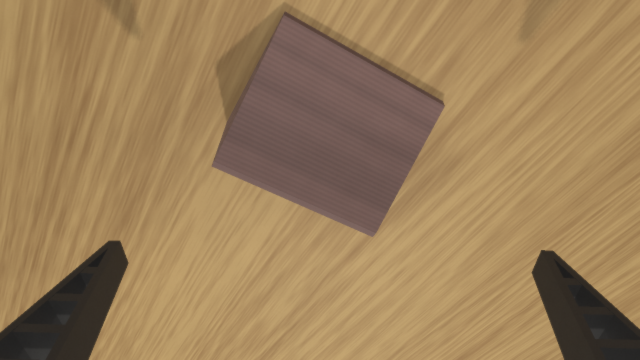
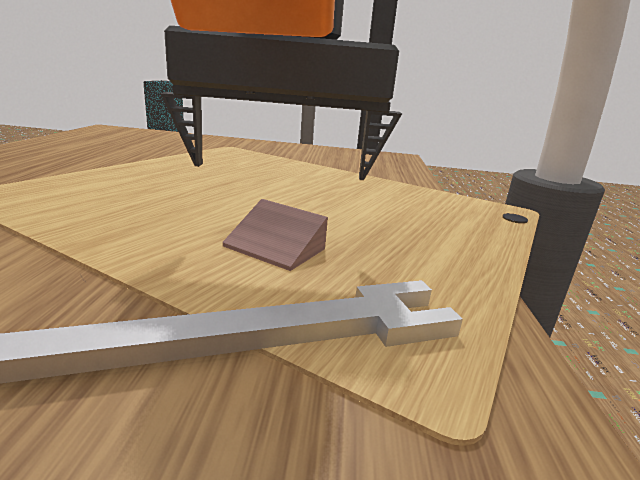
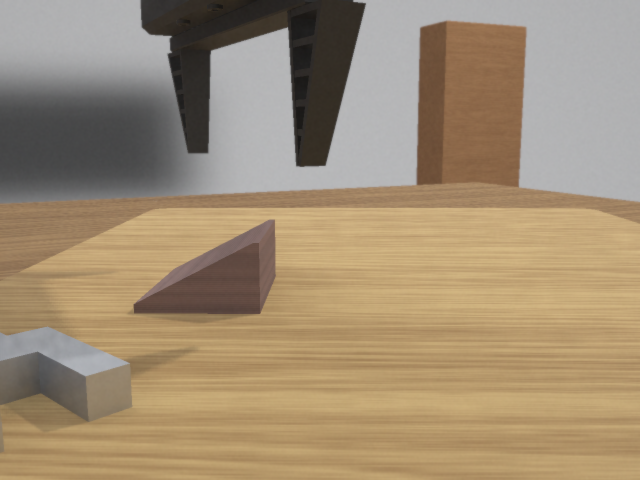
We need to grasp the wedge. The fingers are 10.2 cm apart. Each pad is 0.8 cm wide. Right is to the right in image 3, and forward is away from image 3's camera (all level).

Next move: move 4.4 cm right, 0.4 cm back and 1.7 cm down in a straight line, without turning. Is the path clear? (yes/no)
yes
